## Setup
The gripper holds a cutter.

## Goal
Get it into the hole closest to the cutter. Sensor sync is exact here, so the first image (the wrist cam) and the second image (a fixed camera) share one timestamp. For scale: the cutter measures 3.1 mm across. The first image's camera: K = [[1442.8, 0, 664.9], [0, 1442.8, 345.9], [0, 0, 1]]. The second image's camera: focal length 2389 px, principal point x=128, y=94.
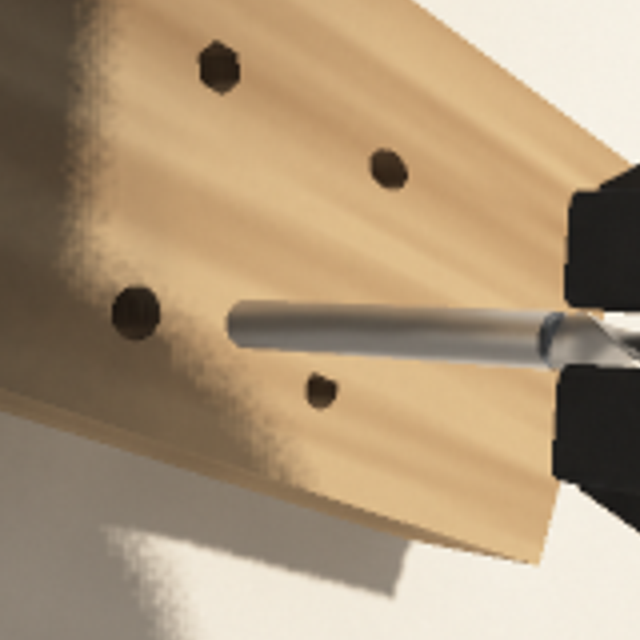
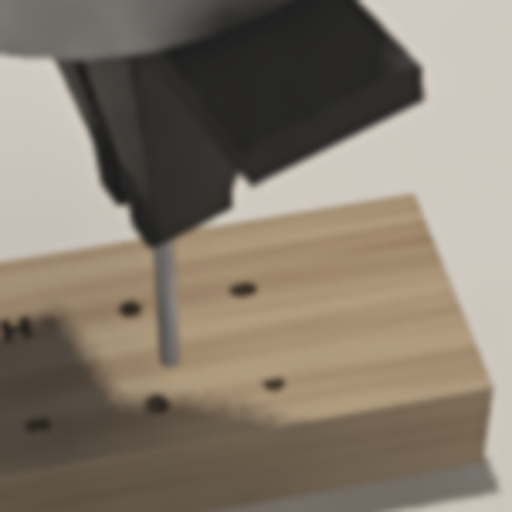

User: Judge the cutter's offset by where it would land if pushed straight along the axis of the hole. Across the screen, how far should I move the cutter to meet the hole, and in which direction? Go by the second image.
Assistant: 2.0 mm to the left
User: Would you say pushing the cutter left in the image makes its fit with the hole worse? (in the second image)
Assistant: No
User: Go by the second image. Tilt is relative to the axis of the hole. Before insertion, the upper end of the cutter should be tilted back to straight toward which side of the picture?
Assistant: Right
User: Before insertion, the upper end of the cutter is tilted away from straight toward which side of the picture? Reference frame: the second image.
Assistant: Left
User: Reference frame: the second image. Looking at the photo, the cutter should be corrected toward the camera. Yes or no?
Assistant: Yes
